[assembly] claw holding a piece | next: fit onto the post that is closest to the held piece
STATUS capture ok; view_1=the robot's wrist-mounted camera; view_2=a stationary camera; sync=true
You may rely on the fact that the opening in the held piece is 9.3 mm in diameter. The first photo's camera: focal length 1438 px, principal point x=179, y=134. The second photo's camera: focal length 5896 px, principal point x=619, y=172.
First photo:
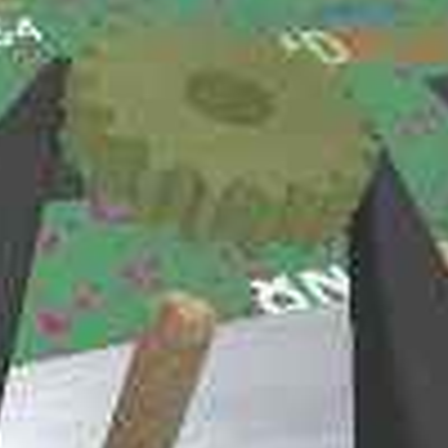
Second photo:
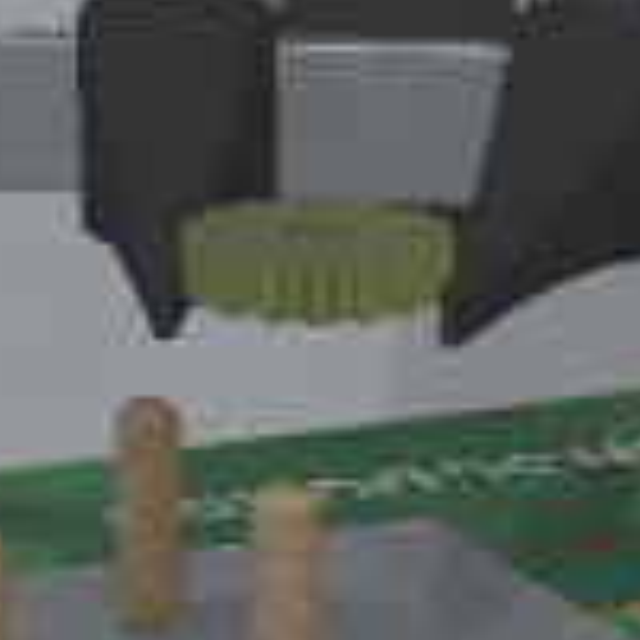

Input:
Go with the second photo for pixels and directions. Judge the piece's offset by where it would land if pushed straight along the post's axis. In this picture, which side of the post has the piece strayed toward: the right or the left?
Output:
It has strayed toward the right.
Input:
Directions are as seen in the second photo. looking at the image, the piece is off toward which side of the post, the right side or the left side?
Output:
the right side
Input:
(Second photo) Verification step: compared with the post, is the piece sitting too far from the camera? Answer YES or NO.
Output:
YES
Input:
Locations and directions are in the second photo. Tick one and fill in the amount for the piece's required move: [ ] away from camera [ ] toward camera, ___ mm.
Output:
Toward camera, 2.9 mm
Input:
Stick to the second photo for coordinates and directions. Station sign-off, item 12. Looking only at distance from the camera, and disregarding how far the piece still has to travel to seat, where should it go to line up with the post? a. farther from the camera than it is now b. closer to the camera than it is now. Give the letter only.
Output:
b
